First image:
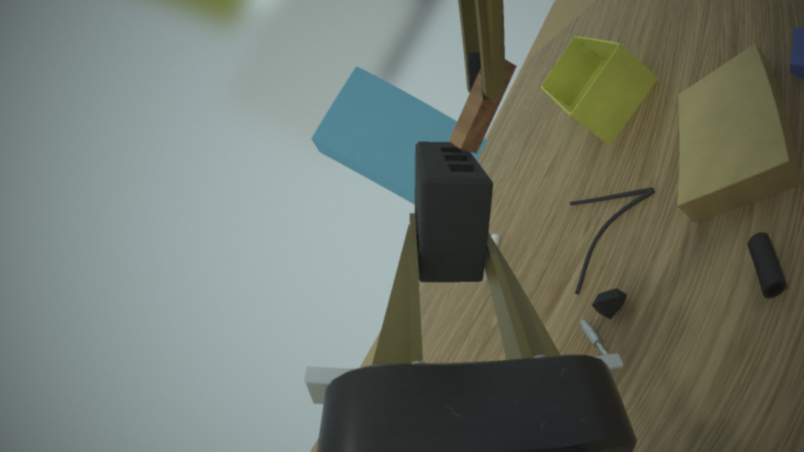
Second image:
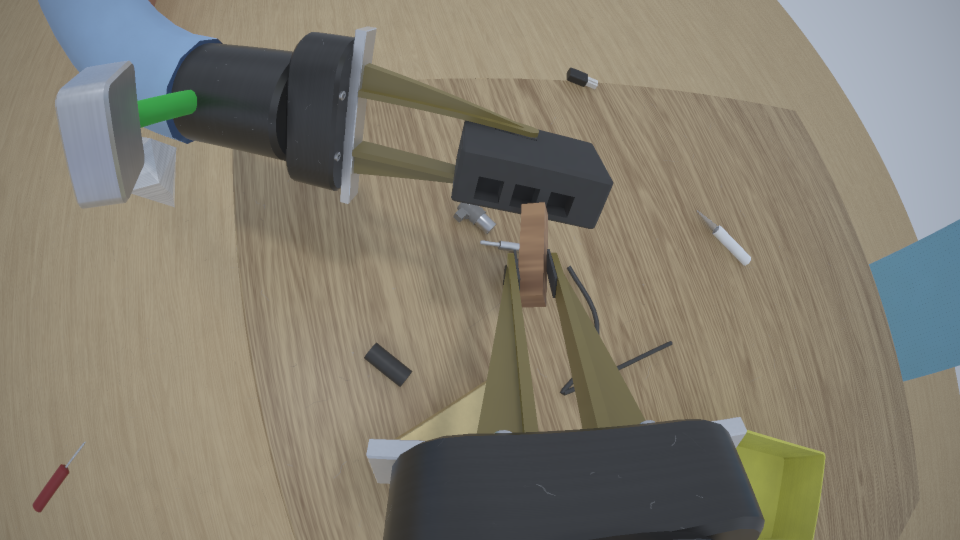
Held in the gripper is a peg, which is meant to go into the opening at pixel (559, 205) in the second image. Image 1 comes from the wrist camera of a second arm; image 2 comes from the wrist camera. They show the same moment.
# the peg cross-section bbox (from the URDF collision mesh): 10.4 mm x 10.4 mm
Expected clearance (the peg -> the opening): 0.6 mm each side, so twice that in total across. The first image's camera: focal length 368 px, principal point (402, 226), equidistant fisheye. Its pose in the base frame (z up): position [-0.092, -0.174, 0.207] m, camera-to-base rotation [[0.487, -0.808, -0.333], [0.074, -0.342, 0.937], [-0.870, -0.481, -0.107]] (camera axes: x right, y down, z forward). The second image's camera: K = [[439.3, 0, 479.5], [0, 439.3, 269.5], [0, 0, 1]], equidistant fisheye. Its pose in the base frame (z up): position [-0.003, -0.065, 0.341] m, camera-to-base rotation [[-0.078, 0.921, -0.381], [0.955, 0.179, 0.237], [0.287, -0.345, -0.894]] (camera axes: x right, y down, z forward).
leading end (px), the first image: (462, 147)
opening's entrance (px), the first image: (452, 149)
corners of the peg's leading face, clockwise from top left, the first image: (448, 140), (464, 145), (476, 154), (460, 148)
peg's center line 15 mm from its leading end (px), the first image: (475, 118)
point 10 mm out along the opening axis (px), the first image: (453, 130)
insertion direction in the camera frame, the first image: [0.00, 0.91, 0.42]
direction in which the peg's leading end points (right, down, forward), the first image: [-0.37, 0.84, 0.40]
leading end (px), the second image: (535, 210)
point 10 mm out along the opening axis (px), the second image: (562, 216)
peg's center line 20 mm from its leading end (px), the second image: (533, 247)
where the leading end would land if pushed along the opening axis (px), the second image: (534, 206)
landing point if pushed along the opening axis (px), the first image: (462, 155)
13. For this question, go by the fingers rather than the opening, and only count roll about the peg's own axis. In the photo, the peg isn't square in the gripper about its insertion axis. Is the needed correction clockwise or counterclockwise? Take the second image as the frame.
Clockwise
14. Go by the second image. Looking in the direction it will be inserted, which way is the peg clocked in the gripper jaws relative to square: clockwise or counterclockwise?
Counterclockwise
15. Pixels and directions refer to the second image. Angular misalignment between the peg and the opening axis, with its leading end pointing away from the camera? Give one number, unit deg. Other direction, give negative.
-18.9
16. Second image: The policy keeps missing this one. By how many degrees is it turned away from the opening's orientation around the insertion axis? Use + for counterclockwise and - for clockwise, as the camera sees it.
27.1°
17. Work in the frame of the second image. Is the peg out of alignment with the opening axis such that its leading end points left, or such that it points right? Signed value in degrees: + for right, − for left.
10.7
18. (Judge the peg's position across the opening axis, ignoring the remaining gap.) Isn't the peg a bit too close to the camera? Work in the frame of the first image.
Yes
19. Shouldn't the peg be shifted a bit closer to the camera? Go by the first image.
No
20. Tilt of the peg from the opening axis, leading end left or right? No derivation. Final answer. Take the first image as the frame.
left
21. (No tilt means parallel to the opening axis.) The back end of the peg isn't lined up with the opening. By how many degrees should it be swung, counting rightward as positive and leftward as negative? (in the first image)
-21.4°
